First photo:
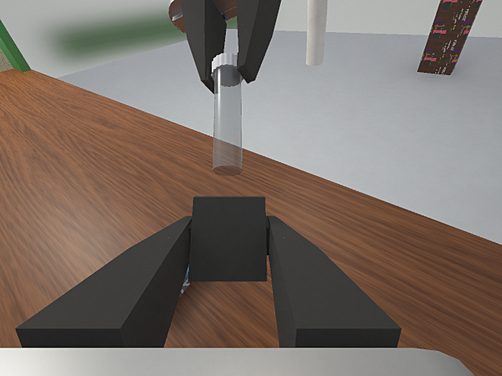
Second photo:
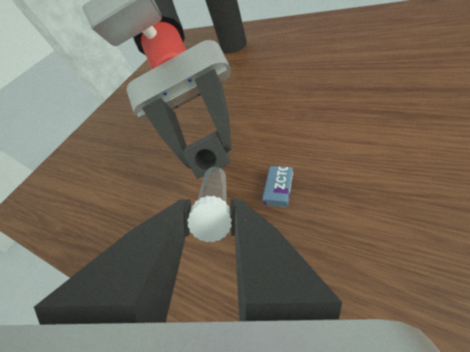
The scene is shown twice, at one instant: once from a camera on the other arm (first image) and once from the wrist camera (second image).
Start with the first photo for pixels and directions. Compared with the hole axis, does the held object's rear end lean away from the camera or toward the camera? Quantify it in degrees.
1° toward
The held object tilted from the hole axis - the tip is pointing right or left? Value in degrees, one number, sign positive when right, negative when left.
1
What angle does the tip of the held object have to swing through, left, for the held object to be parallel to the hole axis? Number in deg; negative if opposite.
1
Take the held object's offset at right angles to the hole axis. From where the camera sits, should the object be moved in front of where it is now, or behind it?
in front
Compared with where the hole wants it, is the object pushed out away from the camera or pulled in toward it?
Pushed out
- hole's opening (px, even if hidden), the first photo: (233, 202)
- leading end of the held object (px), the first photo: (227, 171)
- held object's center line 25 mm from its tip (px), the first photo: (227, 139)
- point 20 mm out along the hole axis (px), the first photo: (233, 172)
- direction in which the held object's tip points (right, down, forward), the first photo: [0.02, 0.96, -0.27]
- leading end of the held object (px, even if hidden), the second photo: (215, 177)
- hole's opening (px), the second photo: (205, 159)
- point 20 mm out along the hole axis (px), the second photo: (203, 165)
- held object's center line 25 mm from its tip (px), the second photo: (214, 185)
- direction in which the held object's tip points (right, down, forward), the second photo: [-0.03, -0.28, 0.96]
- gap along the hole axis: 25.9 mm
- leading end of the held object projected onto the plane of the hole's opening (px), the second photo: (216, 169)
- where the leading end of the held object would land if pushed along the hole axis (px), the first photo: (226, 207)
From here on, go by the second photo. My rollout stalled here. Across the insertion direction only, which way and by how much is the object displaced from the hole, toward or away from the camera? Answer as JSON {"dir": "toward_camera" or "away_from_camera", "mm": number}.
{"dir": "away_from_camera", "mm": 7.8}
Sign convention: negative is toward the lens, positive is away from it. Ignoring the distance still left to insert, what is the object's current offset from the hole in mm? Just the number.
7.8
